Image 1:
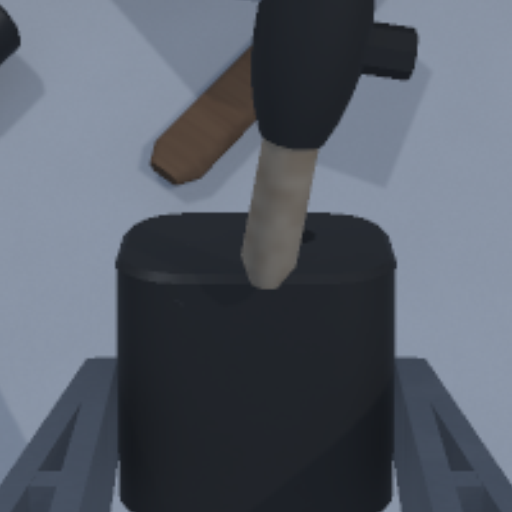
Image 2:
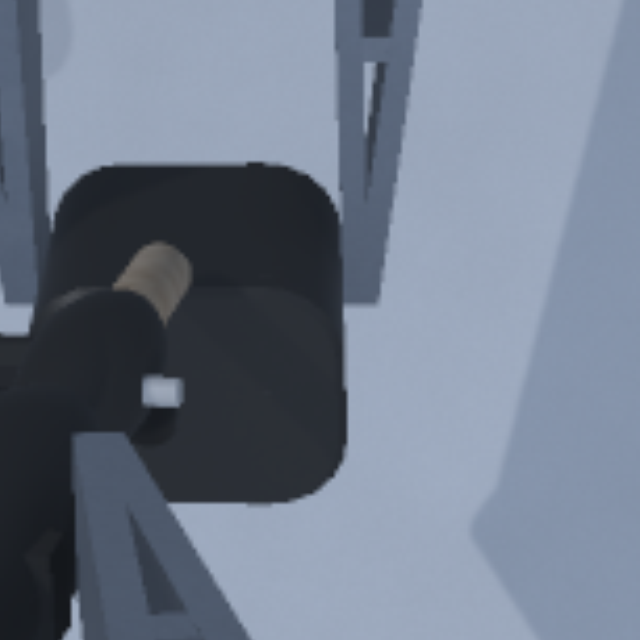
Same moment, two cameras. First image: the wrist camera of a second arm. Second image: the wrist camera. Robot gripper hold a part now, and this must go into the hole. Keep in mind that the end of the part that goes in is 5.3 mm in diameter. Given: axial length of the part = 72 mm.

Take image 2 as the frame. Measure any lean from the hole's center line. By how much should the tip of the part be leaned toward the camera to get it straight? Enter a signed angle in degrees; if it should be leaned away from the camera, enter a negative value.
7°
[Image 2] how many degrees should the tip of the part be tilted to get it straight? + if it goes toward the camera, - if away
+7°
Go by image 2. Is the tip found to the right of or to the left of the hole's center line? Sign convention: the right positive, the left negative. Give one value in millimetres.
+0.2
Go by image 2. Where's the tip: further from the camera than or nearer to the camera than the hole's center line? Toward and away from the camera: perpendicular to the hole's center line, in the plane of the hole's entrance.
nearer
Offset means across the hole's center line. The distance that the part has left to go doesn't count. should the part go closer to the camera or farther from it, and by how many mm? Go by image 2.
farther from the camera, 16.5 mm
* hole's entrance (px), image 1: [289, 235]
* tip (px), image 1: [264, 282]
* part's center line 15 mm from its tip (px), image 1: [291, 137]
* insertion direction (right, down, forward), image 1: [0.00, 0.99, 0.13]
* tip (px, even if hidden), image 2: [168, 262]
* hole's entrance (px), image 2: [146, 418]
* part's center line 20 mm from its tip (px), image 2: [110, 346]
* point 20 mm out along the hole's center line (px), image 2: [131, 549]
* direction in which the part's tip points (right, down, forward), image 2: [0.32, -0.17, 0.93]
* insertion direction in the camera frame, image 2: [0.15, -0.32, 0.94]
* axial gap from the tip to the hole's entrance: 0.5 mm
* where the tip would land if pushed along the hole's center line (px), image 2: [168, 260]
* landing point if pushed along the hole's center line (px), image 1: [264, 287]
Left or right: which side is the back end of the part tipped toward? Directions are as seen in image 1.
Right
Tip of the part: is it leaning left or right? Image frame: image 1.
Left.
